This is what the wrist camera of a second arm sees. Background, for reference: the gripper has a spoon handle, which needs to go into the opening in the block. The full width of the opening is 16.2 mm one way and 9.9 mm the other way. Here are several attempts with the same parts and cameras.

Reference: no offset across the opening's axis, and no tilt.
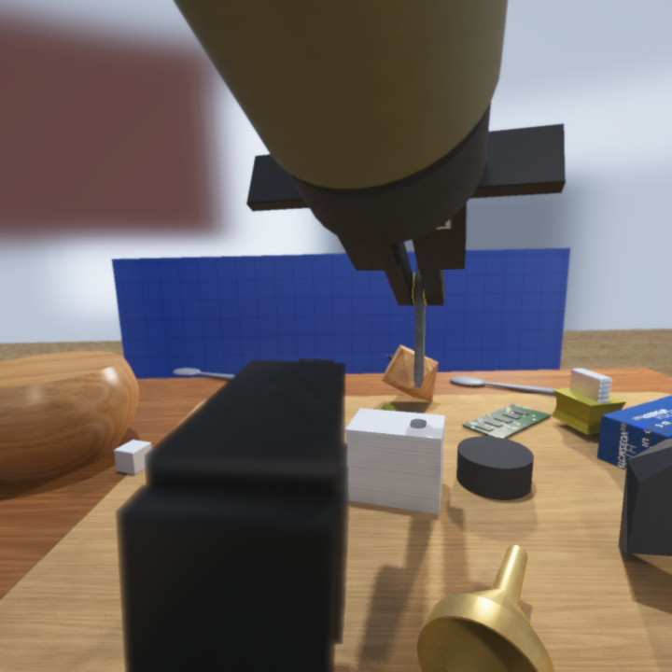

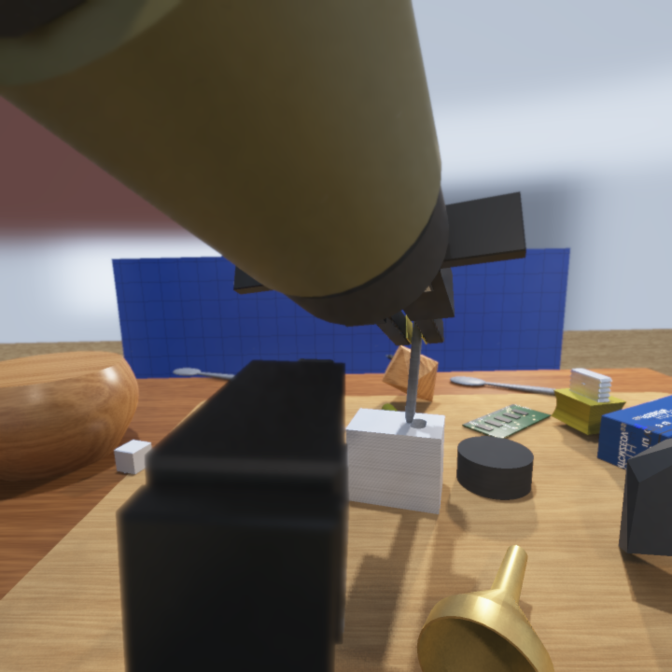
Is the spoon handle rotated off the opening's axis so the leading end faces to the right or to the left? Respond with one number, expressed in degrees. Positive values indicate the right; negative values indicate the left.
-4
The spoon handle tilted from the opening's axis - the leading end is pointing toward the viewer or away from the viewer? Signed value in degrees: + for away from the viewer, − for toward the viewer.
0
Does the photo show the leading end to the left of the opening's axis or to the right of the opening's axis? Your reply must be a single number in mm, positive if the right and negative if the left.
-5.4
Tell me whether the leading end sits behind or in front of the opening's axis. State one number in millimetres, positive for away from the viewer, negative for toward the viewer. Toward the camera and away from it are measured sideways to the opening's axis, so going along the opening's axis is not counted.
+0.7
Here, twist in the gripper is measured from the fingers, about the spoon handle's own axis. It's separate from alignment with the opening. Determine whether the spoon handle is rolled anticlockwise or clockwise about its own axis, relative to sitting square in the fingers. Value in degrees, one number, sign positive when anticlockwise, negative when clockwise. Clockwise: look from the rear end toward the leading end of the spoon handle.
0
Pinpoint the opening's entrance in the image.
(418, 423)
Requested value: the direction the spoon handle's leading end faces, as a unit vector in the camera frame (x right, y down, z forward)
[-0.05, 0.97, 0.22]

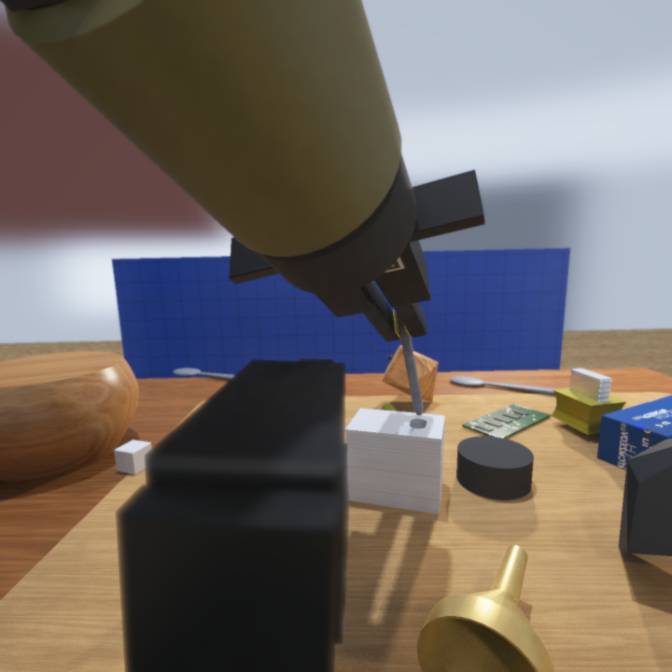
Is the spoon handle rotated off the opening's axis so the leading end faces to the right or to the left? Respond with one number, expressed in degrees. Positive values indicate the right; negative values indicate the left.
+11
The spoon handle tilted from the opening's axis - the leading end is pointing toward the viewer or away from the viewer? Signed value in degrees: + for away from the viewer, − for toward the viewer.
-5
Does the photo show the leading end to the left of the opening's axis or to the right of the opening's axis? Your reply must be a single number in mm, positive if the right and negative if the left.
+0.8
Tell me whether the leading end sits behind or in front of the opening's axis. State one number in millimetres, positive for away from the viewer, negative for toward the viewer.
+10.1
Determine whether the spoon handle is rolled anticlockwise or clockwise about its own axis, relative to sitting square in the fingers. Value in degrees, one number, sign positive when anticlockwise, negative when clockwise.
0
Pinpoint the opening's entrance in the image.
(418, 423)
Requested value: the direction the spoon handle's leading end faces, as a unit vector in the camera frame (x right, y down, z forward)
[0.19, 0.98, 0.08]

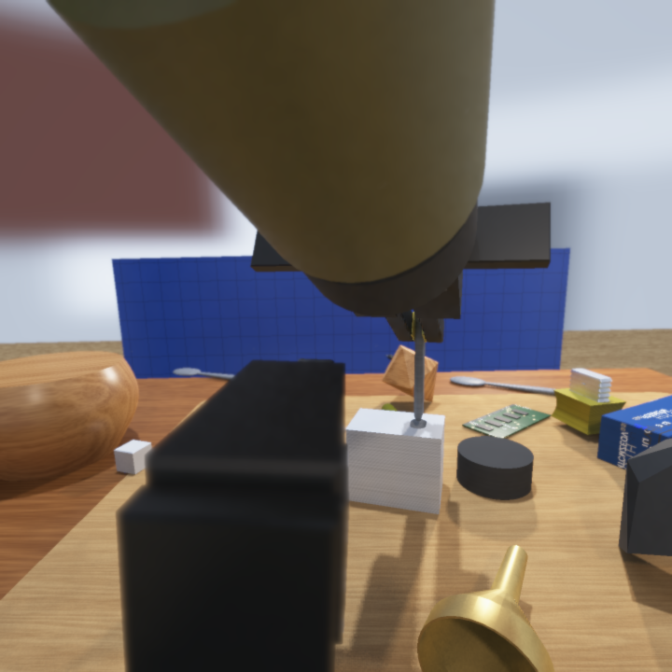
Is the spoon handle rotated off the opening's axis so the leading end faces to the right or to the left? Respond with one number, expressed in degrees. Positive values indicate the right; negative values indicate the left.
0
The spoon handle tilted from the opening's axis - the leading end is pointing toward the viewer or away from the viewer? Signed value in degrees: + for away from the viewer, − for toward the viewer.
0
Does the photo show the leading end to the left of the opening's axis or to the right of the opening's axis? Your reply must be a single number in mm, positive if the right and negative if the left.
+0.2
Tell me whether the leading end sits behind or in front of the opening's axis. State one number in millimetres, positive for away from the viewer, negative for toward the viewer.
+2.7
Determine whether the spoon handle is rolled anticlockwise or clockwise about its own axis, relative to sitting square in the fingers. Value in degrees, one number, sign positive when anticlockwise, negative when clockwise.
0
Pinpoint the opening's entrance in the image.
(418, 423)
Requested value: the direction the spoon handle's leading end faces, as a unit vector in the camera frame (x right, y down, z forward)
[0.02, 0.98, 0.20]

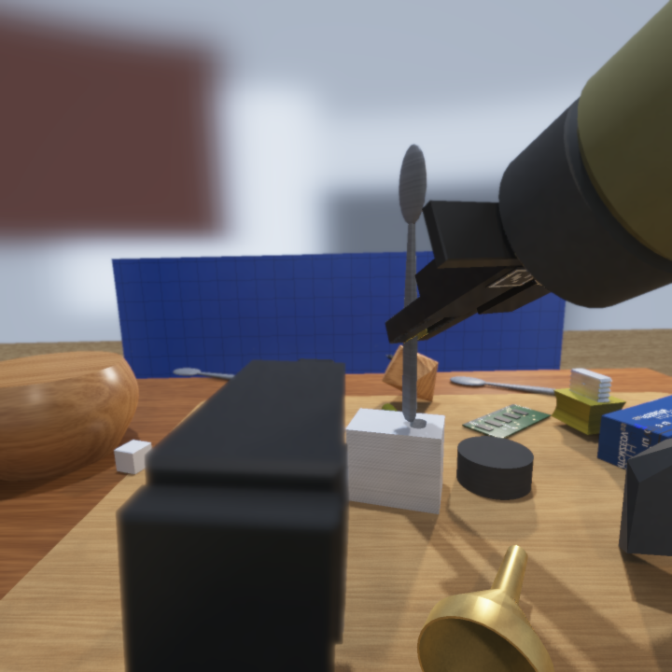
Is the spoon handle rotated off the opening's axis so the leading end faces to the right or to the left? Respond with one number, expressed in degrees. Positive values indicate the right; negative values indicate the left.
0
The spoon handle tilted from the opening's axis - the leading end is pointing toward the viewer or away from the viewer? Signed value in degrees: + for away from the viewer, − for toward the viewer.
0
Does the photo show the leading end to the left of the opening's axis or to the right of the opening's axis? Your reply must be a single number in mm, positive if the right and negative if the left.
-5.6
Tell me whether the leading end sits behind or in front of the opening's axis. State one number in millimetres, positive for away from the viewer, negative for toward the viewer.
-1.9
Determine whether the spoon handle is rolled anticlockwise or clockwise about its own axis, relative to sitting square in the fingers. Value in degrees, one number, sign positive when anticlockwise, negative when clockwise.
0
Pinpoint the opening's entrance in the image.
(418, 423)
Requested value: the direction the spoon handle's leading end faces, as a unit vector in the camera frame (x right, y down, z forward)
[0.02, 0.98, 0.20]

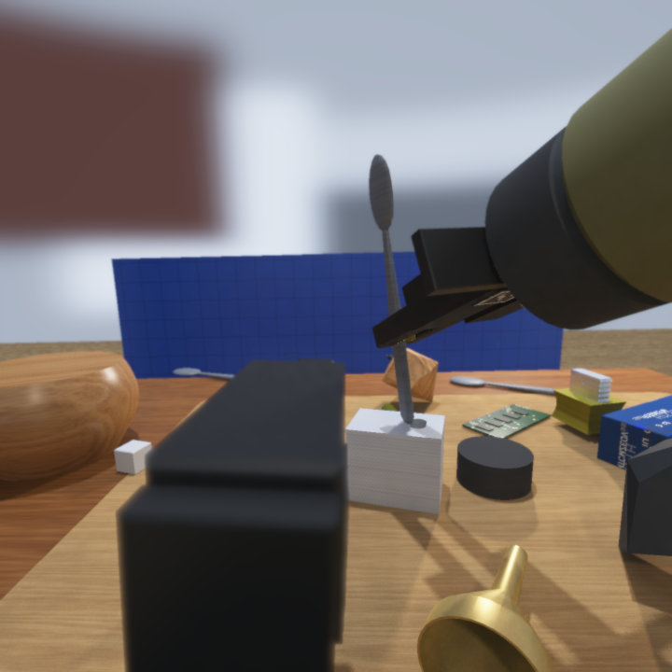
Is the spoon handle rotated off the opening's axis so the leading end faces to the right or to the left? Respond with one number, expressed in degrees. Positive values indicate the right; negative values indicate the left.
+7
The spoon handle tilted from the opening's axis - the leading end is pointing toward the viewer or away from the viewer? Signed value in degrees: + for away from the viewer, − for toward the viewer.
-1
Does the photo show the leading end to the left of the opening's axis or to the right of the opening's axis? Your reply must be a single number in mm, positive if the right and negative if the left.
-6.2
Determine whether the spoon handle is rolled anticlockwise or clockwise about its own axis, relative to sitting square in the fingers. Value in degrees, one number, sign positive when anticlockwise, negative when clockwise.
-3
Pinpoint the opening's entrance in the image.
(418, 423)
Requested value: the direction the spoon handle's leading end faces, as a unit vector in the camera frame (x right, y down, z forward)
[0.14, 0.98, 0.17]

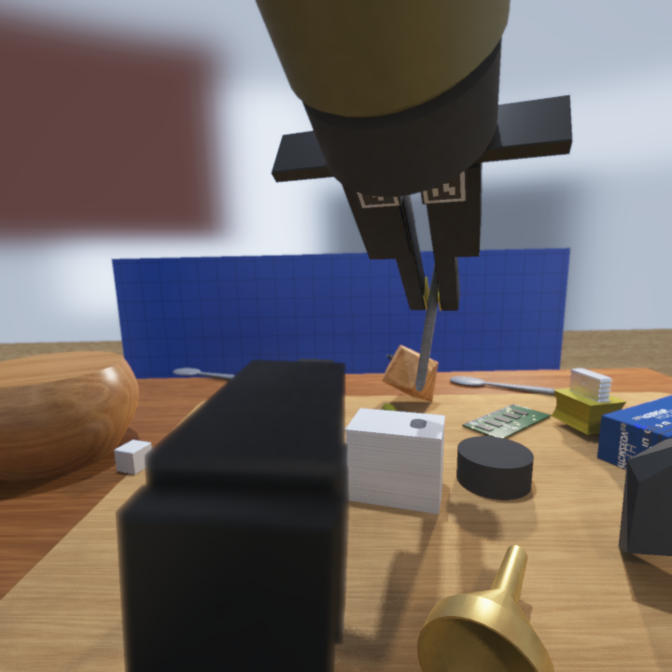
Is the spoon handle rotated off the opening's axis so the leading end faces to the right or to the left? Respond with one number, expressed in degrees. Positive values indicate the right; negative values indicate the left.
-7
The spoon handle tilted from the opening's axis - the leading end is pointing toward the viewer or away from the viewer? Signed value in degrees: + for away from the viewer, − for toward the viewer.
+1
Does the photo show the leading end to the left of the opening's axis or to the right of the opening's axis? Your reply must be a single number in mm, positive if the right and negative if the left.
+0.4
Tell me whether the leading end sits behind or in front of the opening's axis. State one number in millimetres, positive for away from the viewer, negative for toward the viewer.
+4.5
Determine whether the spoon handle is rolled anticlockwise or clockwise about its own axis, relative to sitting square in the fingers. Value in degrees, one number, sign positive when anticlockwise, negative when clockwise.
0
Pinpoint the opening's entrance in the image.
(418, 423)
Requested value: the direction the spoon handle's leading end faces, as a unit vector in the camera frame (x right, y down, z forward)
[-0.10, 0.97, 0.23]

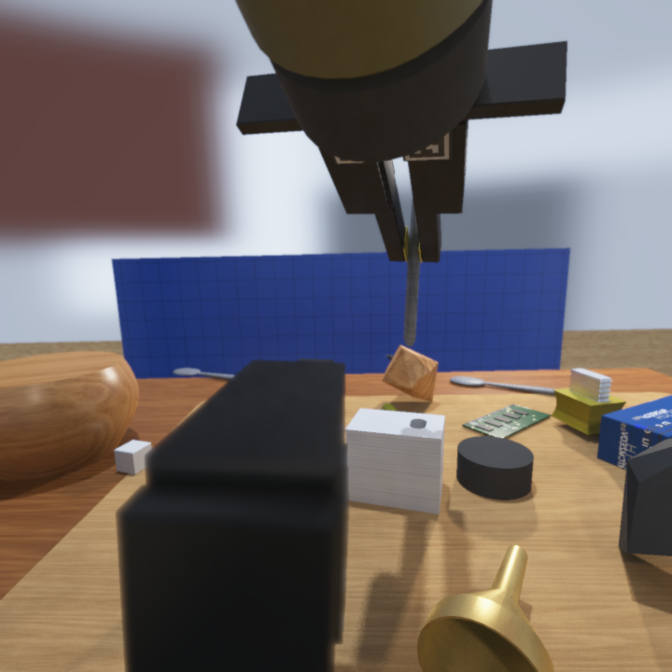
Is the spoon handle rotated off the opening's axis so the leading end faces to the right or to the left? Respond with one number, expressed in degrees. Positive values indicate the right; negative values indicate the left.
-2
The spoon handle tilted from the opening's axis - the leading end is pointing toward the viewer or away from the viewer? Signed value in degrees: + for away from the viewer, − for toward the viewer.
+1
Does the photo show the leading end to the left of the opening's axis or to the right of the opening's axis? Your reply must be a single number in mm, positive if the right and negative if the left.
-6.2
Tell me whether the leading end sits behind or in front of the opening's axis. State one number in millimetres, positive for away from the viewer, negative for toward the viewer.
+1.0
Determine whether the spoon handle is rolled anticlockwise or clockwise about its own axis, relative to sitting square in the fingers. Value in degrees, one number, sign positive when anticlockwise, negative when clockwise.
+22
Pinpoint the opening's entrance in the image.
(418, 423)
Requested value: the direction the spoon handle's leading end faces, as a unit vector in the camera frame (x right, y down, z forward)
[-0.02, 0.97, 0.22]
